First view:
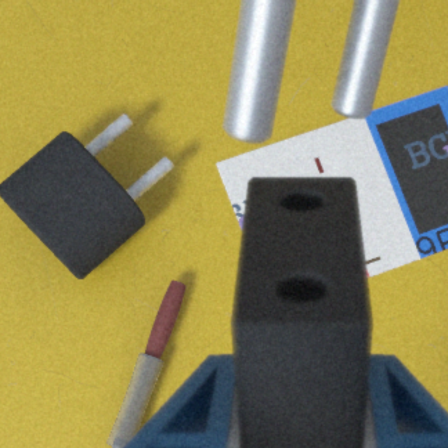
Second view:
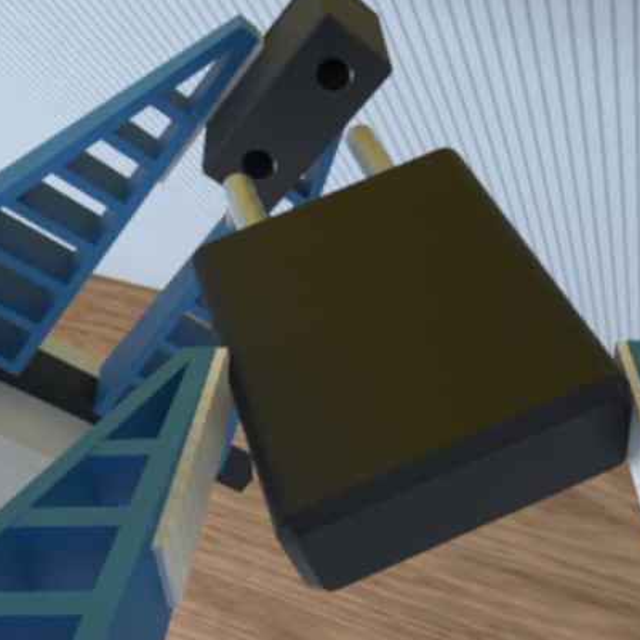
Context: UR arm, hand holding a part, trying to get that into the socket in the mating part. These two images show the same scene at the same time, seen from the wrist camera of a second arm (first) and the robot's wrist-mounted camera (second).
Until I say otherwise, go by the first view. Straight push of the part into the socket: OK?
Not yet. Tilt the part's tail end 11.8° left and 6.0° towards the camera, pivoting on its leading end. Twist it 33.7° counterclockwise, as seen from its tail end. Then push it straight in.
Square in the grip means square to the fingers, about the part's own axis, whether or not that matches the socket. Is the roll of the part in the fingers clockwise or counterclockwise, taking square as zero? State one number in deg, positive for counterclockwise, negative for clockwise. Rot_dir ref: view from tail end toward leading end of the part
11.8
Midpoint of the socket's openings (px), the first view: [301, 239]
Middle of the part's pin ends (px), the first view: [302, 124]
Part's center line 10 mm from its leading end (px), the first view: [325, 14]
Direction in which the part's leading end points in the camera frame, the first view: [-0.20, 0.80, 0.56]
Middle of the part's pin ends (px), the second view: [297, 160]
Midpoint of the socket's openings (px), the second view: [294, 122]
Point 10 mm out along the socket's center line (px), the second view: [296, 151]
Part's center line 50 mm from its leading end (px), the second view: [415, 391]
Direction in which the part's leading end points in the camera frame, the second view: [-0.34, -0.68, 0.65]
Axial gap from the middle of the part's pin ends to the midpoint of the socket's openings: 13 mm
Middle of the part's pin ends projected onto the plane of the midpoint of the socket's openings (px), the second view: [295, 122]
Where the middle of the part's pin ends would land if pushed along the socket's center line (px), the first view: [302, 239]
